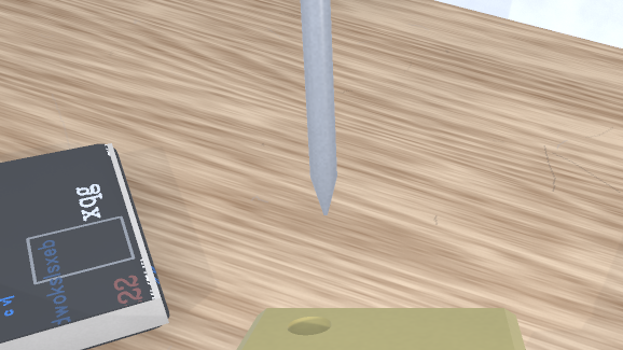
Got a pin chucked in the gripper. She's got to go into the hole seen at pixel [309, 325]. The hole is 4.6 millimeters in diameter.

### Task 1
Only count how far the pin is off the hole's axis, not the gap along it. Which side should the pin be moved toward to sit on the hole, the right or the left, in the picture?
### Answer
left
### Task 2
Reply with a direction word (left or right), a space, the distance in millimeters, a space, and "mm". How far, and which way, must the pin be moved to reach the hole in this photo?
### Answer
left 2.4 mm
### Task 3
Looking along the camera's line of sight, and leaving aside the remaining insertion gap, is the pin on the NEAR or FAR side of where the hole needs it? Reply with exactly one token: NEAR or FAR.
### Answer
FAR
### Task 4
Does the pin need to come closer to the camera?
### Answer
Yes.
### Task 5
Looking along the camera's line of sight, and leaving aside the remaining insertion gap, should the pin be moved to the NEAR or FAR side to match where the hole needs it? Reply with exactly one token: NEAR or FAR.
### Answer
NEAR
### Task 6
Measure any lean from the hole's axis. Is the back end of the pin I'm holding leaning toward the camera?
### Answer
Yes.
